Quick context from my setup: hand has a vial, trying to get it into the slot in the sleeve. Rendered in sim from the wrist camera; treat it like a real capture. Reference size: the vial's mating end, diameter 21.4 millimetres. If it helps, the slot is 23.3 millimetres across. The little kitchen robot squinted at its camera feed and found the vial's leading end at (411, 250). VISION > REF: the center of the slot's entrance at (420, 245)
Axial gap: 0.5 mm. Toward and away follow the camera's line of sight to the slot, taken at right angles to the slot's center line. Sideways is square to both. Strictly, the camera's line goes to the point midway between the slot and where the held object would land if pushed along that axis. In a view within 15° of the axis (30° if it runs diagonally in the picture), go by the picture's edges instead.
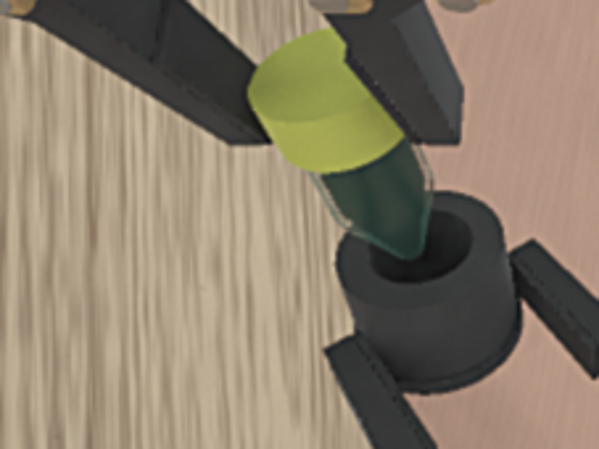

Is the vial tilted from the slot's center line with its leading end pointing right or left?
right
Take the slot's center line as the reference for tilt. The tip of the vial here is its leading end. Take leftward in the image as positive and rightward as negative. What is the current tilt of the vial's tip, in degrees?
-7°
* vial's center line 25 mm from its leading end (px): (372, 173)
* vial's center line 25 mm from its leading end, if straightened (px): (386, 162)
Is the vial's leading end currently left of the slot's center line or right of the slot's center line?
left
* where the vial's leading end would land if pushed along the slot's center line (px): (411, 251)
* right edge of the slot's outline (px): (472, 231)
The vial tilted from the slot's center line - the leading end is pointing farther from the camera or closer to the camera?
farther
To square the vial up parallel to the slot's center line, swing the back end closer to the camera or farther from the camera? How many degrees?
5° farther
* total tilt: 8°
